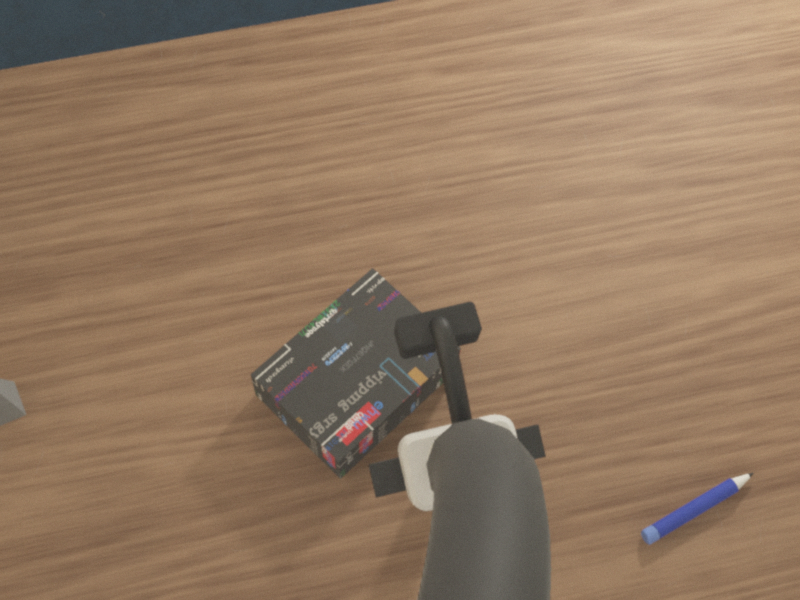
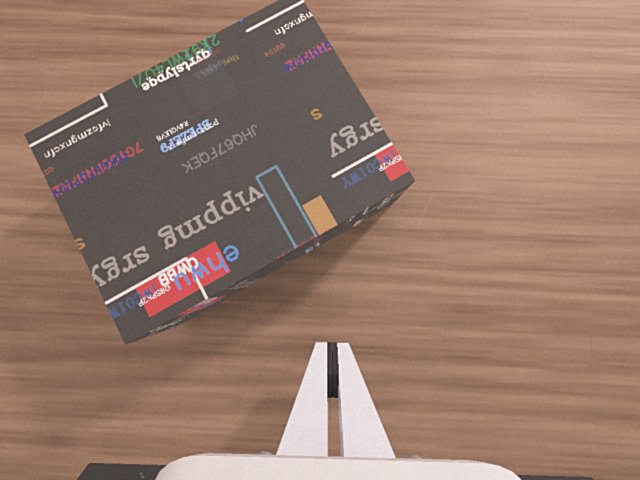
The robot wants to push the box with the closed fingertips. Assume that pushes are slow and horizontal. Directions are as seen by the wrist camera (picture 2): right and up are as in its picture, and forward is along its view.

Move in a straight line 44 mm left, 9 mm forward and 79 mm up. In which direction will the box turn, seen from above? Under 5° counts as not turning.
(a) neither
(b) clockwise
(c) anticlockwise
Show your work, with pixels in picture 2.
The push goes from [331, 353] to [240, 181].
In picture 2, it goes mostly up.
The center of mass is at [231, 173].
The push's line passes through the center of mass.
Pushing up, through the center of mass, slides it with almost no turn.
Answer: a
